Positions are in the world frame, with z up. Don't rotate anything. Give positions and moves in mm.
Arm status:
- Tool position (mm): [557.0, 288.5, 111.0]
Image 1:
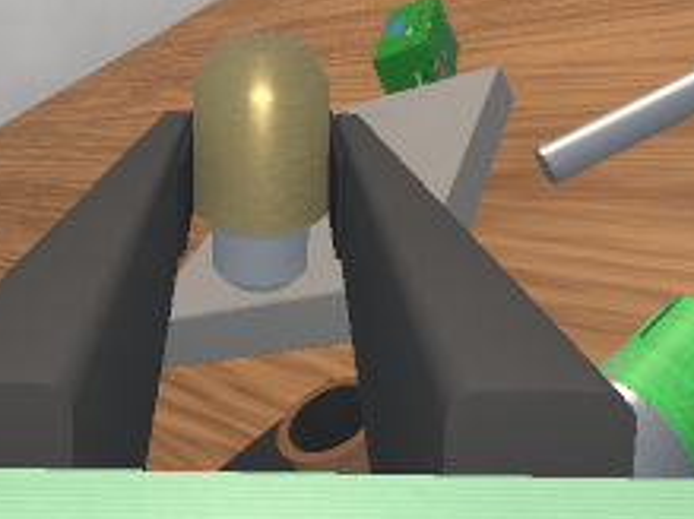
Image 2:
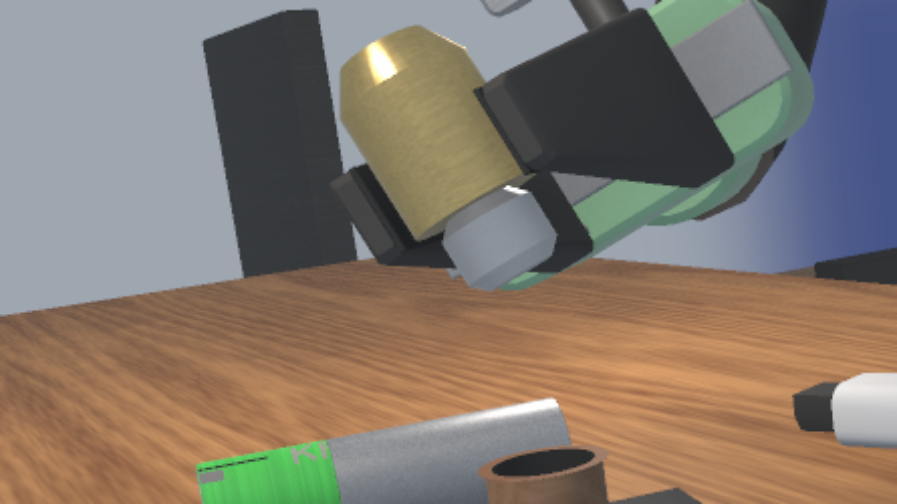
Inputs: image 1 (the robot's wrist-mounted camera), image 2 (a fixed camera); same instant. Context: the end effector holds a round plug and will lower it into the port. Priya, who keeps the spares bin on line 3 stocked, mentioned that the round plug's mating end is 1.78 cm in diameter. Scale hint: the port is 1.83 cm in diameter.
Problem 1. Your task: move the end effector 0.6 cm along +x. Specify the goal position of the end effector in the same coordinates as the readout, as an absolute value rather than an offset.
[563.0, 288.5, 111.0]
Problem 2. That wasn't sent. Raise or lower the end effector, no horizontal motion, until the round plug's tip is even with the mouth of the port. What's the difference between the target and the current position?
[0.0, 0.0, -33.6]
